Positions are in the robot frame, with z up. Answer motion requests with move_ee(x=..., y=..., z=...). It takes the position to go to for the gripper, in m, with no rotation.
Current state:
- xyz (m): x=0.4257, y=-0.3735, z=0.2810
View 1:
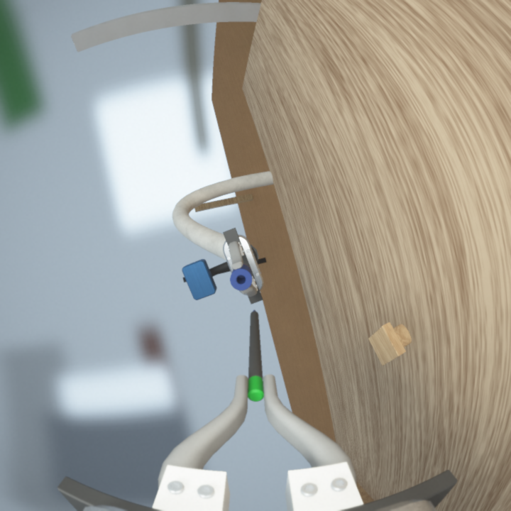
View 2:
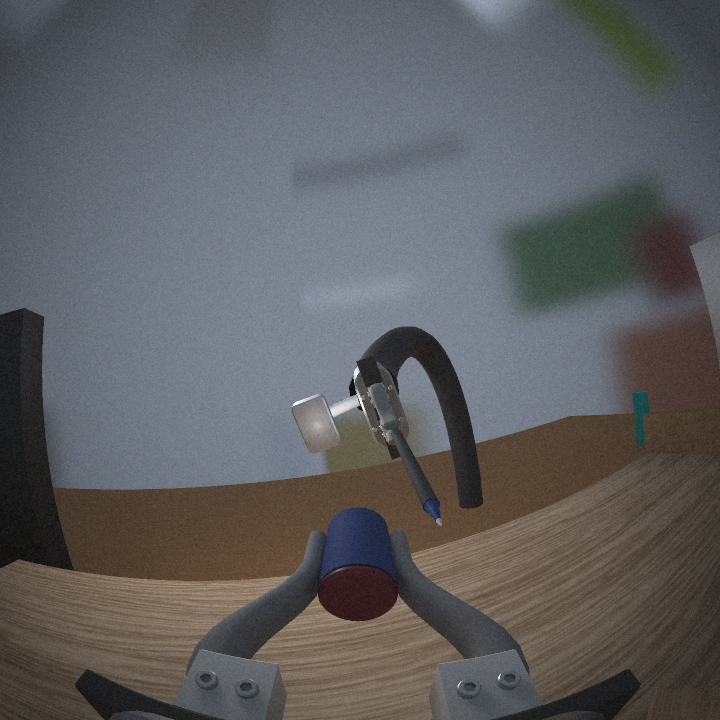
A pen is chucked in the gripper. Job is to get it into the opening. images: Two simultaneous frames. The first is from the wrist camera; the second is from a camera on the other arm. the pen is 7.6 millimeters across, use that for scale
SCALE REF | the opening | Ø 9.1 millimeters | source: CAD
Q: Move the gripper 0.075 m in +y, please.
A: move_ee(x=0.4257, y=-0.2985, z=0.2810)
